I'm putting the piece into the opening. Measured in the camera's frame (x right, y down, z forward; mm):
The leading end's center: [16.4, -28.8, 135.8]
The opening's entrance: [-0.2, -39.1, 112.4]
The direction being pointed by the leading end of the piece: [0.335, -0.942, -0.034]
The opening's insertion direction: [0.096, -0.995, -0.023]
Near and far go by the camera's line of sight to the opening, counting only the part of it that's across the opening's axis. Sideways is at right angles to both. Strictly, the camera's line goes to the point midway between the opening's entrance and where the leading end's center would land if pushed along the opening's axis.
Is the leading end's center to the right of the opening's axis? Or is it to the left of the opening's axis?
right
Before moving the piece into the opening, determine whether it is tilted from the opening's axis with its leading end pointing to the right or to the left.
right
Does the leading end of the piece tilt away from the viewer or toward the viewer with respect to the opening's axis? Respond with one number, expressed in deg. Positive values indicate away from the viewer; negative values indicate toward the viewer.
0
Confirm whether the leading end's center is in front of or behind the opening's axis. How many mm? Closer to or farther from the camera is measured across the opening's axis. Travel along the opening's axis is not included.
23.9 mm behind
